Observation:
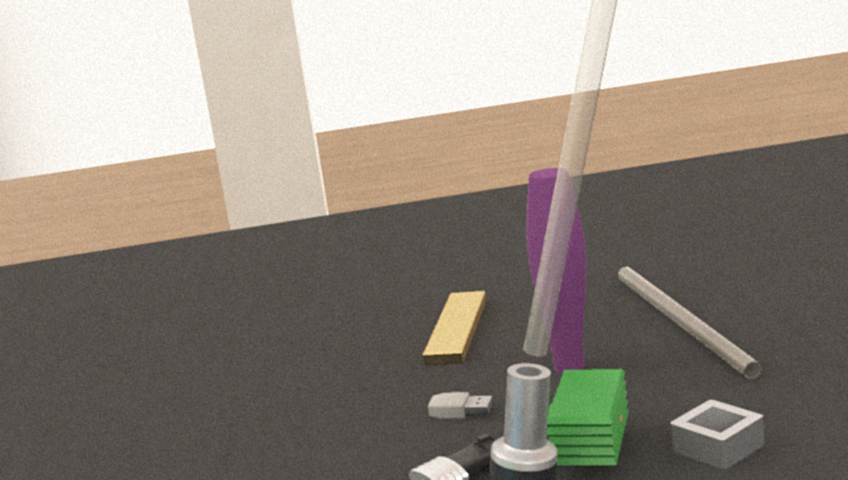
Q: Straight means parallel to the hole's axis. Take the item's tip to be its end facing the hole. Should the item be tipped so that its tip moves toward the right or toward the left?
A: Its tip should move toward the right.
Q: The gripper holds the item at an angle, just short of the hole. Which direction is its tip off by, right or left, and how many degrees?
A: Left, 7 degrees
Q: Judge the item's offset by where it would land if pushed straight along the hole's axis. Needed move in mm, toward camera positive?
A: -2 mm
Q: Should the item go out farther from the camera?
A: Yes
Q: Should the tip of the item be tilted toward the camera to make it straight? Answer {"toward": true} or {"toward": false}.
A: {"toward": true}
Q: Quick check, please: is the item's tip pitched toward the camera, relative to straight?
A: No
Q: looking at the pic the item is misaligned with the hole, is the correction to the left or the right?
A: to the left
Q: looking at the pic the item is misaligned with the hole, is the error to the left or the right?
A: to the right
